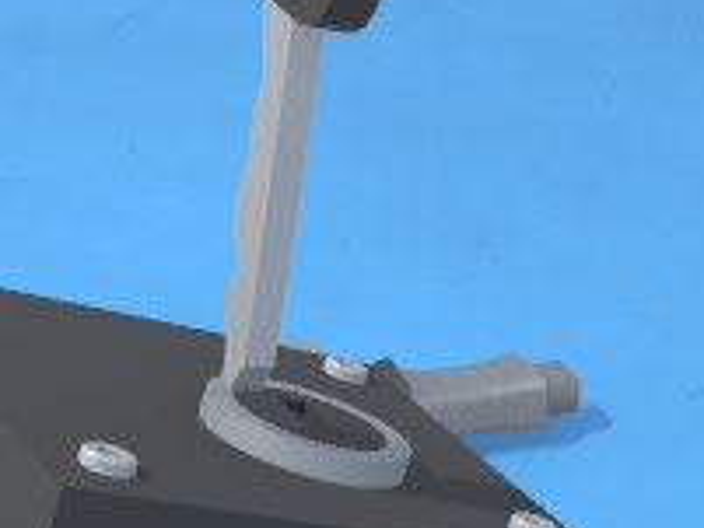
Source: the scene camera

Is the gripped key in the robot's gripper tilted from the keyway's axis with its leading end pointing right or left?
right
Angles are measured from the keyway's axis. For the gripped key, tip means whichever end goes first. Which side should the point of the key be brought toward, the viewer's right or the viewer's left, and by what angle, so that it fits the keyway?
The viewer's left, 8°
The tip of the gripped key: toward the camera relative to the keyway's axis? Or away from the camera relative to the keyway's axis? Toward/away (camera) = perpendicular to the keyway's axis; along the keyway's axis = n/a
toward
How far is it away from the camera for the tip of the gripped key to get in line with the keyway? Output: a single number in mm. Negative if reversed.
+8.3
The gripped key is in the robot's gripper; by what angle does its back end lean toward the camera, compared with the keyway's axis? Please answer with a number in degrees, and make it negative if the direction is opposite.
+6
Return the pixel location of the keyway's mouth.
(311, 418)
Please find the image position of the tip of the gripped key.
(240, 384)
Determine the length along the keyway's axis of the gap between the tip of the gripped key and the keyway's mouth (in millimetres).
3.0
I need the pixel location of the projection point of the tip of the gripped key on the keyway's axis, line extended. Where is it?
(321, 385)
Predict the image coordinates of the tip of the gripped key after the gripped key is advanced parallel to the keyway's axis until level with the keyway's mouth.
(229, 419)
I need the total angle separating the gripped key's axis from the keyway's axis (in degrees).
10
